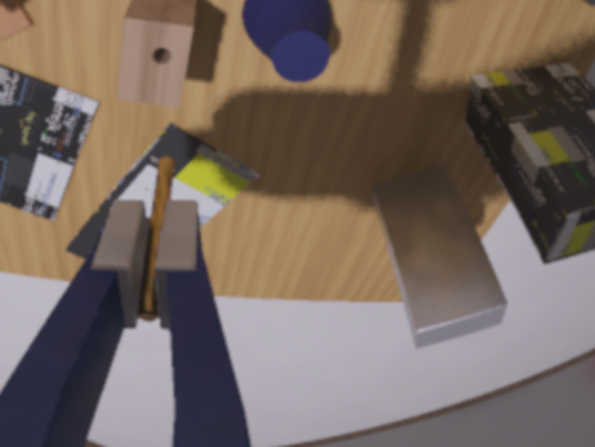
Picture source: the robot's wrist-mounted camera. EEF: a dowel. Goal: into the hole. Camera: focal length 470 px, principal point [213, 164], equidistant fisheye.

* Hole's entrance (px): [161, 56]
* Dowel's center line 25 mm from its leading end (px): [160, 214]
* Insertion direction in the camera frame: [0.00, -0.66, 0.75]
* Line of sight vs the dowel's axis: 44 degrees
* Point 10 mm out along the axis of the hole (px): [159, 70]
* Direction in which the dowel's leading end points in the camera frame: [0.02, -0.70, 0.72]
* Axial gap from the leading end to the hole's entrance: 22.1 mm
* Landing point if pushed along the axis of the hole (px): [170, 126]
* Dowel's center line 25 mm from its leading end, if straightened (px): [161, 211]
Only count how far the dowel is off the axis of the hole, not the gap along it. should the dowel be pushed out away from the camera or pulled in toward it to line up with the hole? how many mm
pulled in toward the camera, 31.4 mm
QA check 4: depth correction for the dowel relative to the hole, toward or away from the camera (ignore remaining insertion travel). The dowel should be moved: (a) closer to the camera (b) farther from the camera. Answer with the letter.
a
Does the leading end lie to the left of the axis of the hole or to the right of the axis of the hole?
Right
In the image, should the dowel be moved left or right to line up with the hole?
Left
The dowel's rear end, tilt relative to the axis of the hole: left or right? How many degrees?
1 degree left
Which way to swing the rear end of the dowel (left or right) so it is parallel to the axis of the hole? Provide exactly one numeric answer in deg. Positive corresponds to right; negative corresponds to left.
1
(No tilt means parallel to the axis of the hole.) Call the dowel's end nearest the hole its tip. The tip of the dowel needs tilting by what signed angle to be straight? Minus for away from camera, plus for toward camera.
-3°
